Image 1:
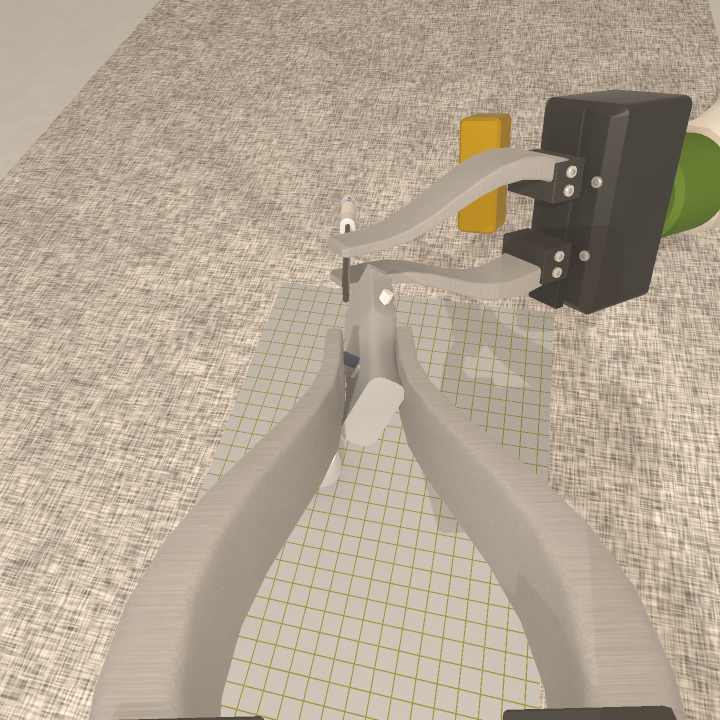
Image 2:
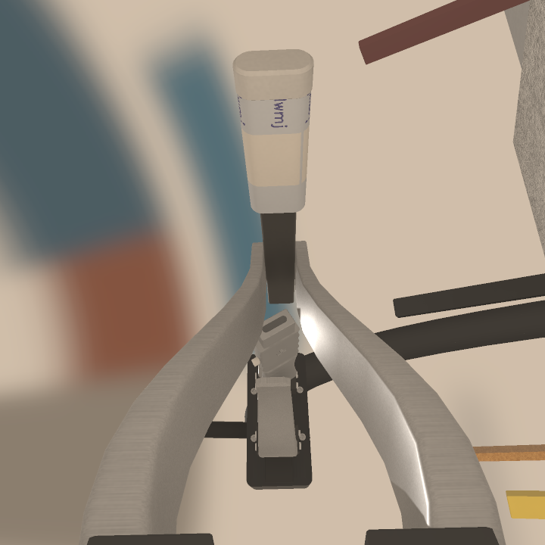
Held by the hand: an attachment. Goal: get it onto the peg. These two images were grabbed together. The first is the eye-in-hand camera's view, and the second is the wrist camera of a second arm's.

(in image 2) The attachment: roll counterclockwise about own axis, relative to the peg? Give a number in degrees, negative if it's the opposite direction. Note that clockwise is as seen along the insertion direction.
-29
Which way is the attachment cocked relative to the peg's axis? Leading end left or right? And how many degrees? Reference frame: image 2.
0°
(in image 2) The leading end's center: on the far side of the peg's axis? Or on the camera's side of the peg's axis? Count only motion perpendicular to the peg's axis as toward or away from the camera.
camera's side
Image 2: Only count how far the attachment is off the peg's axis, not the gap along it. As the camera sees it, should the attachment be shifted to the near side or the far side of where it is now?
the far side
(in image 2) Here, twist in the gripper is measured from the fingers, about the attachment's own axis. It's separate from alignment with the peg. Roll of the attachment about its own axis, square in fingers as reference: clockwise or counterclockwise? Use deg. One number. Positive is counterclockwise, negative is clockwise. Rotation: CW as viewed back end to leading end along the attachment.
-29
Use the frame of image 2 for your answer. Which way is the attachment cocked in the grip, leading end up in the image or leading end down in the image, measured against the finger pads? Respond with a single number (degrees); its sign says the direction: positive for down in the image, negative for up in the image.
0
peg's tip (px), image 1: [345, 289]
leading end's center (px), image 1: [367, 285]
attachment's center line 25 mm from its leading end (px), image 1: [368, 318]
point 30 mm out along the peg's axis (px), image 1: [343, 328]
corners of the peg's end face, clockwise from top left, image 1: [341, 276], [347, 276], [349, 302], [343, 302]
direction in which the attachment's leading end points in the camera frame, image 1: [0.00, -0.51, 0.86]
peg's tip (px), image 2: [281, 301]
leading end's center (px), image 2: [274, 324]
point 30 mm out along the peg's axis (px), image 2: [282, 329]
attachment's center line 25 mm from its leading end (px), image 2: [276, 345]
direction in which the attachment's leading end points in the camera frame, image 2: [-0.04, -0.49, -0.87]
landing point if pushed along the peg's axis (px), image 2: [274, 319]
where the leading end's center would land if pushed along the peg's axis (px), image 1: [367, 281]
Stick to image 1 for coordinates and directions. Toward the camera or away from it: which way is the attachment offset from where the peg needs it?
Toward
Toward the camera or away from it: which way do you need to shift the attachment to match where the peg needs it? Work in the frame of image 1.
Away
